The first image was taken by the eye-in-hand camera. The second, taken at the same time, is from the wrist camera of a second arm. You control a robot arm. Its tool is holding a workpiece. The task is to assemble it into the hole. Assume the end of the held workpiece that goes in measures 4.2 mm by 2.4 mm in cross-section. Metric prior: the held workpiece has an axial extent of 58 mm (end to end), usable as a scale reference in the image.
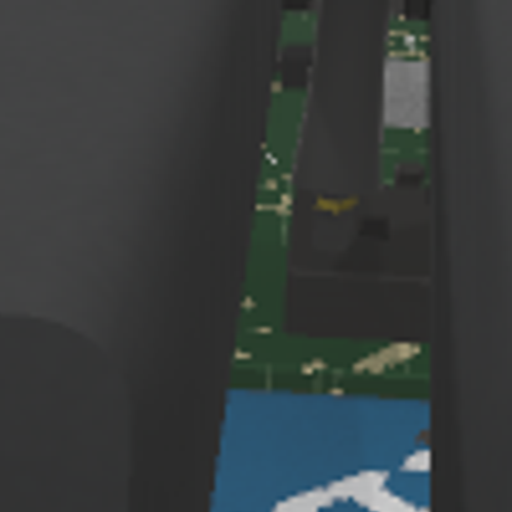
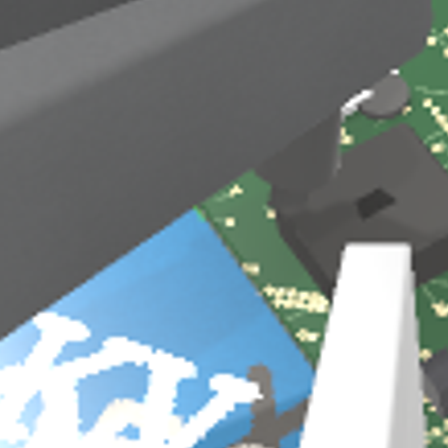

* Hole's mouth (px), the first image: (373, 227)
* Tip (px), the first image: (329, 247)
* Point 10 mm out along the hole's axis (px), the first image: (381, 135)
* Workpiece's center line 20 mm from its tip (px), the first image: (351, 34)
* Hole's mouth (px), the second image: (373, 202)
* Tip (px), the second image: (285, 199)
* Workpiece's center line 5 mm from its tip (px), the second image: (292, 168)
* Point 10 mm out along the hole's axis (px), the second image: (363, 146)
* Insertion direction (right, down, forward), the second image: [0.00, 0.52, 0.85]
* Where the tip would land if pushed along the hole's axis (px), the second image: (288, 212)
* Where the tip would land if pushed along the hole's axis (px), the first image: (328, 269)

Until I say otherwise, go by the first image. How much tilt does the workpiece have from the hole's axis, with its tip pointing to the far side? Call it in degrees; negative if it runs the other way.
-18

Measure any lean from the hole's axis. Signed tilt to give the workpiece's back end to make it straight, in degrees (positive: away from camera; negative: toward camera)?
-18°

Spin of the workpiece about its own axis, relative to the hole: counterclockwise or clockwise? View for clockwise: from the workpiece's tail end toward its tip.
Clockwise

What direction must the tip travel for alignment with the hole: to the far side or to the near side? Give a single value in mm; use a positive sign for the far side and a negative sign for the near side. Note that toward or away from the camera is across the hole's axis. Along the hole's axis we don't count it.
+8.5

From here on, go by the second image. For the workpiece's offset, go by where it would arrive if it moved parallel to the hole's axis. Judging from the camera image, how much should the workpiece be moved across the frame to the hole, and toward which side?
9.4 mm toward the right

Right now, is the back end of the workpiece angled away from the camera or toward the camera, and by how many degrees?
Away from the camera, 5 degrees

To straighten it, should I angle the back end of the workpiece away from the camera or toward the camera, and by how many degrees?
Toward the camera, 5 degrees

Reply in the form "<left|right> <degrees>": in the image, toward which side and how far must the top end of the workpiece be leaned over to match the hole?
left 18

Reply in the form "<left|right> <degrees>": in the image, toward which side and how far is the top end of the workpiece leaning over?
right 18
